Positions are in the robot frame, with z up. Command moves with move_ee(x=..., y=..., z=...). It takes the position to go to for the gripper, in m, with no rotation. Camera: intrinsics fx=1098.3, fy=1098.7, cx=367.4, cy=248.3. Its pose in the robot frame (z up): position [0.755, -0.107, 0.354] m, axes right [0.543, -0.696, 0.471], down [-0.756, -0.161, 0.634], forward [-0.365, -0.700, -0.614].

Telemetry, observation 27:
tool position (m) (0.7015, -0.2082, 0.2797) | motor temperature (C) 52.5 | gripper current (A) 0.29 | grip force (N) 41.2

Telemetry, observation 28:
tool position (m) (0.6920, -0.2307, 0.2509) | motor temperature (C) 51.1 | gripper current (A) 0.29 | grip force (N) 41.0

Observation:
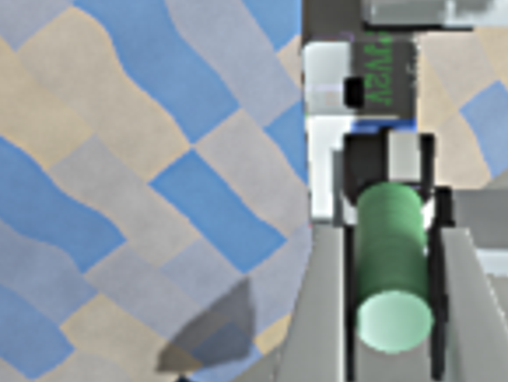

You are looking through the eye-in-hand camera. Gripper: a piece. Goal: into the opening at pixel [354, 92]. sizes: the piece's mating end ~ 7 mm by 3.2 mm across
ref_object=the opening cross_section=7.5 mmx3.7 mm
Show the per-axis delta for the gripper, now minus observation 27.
(-0.0095, -0.0225, -0.0288)
